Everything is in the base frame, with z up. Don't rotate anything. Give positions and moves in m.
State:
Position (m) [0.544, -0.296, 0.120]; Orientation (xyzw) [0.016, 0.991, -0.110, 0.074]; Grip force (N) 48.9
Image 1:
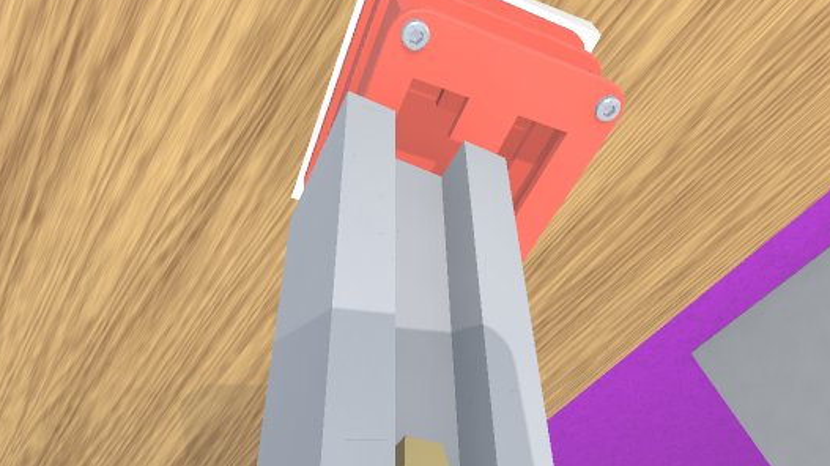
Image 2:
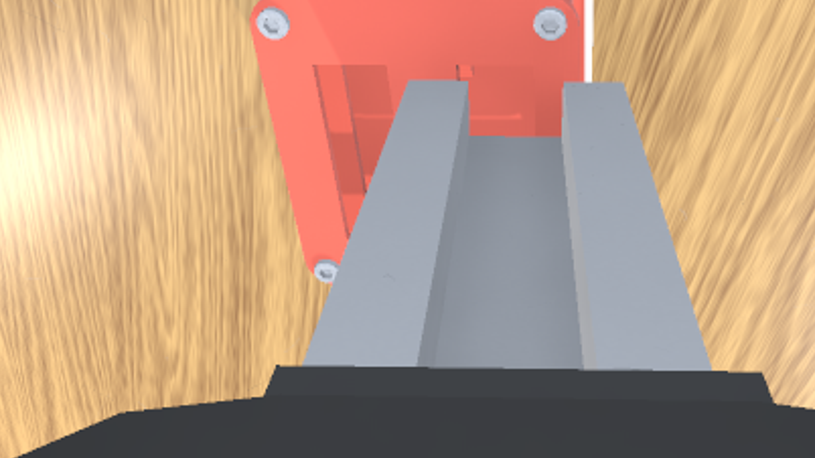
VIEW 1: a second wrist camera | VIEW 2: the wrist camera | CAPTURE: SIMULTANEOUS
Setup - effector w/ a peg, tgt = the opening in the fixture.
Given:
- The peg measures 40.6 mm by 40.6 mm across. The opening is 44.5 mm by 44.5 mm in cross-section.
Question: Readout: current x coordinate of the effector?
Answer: 0.544 m
